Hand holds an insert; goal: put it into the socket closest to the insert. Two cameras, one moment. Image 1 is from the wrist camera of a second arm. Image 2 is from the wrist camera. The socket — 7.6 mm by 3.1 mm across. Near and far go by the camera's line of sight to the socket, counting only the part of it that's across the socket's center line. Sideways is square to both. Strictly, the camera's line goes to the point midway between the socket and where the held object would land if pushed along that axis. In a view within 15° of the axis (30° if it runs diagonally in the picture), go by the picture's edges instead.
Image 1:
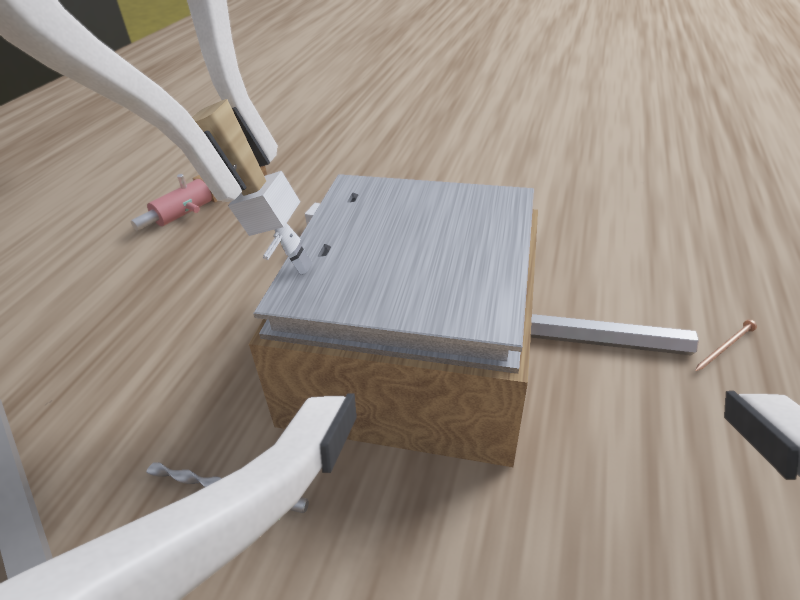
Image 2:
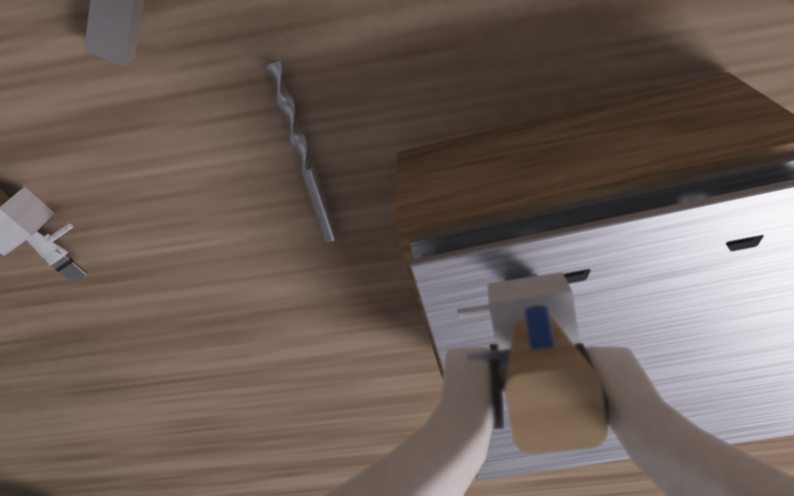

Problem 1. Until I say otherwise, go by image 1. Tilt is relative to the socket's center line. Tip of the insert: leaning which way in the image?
Right

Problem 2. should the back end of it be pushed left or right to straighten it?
right

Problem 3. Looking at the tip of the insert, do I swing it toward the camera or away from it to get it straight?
Away

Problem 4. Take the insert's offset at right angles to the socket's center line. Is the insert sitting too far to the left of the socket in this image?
Yes

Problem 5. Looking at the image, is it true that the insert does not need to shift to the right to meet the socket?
No

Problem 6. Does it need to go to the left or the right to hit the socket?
right

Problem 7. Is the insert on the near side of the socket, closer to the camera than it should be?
Yes
